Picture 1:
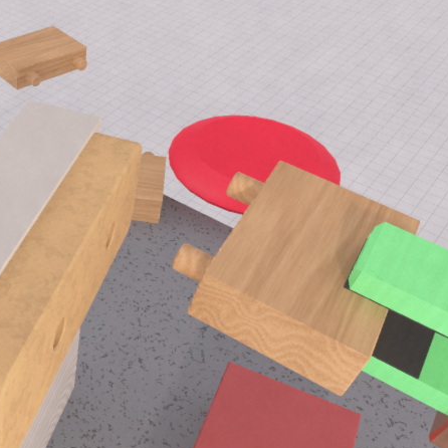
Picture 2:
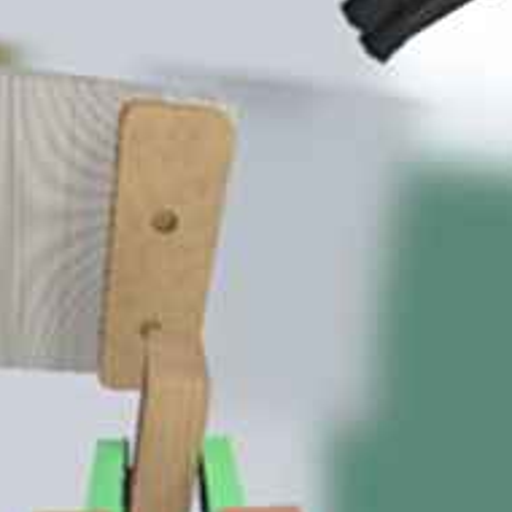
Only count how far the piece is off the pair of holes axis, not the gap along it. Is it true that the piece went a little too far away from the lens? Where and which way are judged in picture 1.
Yes
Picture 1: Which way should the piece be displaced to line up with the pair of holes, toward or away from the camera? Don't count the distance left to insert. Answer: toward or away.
toward
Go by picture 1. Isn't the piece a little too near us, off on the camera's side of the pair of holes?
No
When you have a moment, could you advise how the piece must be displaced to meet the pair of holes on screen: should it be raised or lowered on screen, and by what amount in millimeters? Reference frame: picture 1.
Lowered, 28.2 mm
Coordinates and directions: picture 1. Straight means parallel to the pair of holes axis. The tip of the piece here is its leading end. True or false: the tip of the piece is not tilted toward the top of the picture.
False
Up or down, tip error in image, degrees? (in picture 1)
Up 11°
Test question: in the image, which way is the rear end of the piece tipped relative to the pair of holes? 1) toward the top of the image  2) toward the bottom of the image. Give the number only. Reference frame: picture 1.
2
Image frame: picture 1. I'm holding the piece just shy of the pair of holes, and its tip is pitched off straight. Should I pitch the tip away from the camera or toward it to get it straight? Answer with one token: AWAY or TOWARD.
TOWARD
